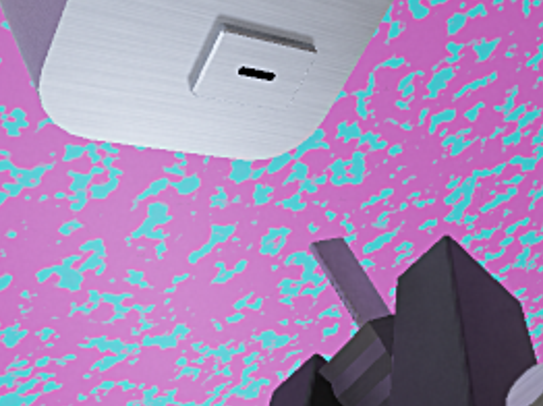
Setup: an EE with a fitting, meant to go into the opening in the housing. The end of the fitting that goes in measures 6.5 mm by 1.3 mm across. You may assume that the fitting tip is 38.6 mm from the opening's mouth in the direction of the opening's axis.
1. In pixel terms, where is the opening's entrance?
x=256, y=73

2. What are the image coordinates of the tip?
x=325, y=241

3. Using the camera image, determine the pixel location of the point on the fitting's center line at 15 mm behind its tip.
x=382, y=331

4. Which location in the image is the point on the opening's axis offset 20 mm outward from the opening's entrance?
x=306, y=157

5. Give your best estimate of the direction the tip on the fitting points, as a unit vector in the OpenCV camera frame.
[-0.53, -0.82, 0.22]

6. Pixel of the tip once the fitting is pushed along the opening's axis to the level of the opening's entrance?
x=224, y=66

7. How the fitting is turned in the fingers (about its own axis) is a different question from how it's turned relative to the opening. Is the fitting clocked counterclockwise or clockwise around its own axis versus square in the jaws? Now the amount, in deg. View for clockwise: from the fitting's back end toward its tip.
counterclockwise, 18°

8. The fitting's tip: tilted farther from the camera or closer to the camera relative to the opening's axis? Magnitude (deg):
closer, 15°

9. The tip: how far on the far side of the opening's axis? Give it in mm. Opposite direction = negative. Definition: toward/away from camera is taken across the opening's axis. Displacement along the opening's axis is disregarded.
-5

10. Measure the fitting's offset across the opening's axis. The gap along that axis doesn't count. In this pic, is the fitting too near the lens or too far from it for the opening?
Too near

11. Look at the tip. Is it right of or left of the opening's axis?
left
